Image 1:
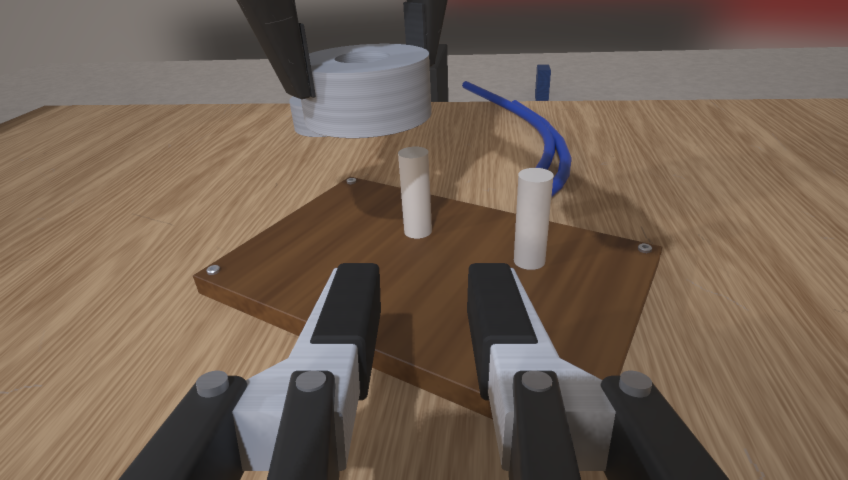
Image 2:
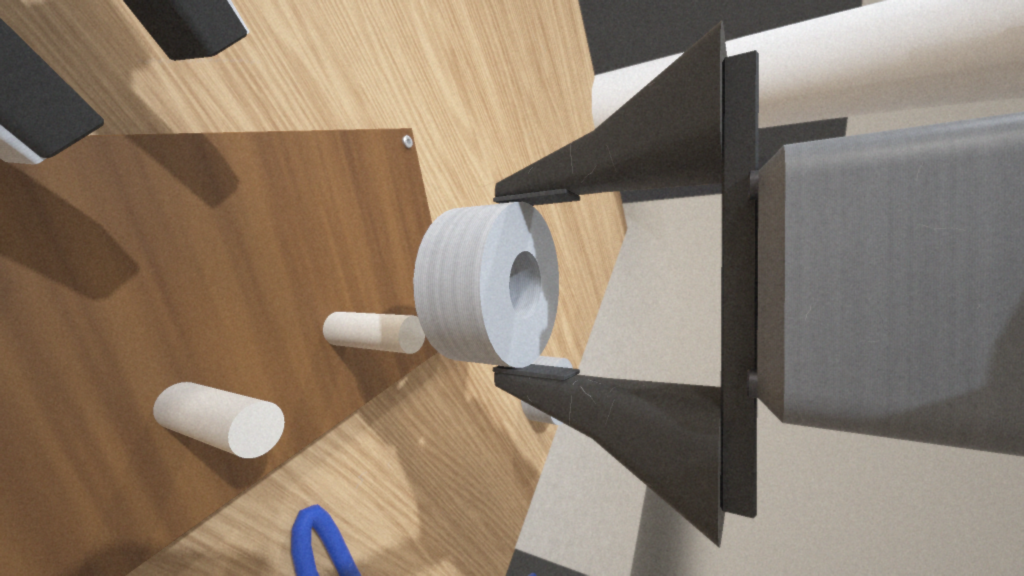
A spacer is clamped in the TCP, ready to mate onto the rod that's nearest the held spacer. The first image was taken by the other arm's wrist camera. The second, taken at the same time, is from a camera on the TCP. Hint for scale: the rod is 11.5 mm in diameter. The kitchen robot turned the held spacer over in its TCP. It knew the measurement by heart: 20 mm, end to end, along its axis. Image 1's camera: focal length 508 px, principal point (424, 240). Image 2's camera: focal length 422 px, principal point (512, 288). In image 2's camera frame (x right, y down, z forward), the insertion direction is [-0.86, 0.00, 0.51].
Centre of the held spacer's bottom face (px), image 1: (368, 116)
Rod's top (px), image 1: (413, 152)
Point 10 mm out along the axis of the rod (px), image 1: (411, 126)
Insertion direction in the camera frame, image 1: [0.05, 0.85, 0.53]
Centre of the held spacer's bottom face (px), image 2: (465, 284)
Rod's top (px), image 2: (412, 334)
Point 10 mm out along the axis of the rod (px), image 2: (437, 336)
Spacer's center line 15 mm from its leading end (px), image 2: (509, 284)
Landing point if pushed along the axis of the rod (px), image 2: (422, 284)
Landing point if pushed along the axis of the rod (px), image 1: (373, 160)

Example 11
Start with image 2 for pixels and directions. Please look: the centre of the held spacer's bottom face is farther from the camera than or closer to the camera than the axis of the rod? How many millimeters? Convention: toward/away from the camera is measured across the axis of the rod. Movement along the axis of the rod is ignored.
3 mm farther

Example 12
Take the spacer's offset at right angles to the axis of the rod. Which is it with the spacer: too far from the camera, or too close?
Too far from the camera, 3 mm.

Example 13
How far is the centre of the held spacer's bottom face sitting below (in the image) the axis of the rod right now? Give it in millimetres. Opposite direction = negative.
-16

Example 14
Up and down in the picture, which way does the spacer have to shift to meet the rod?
Down
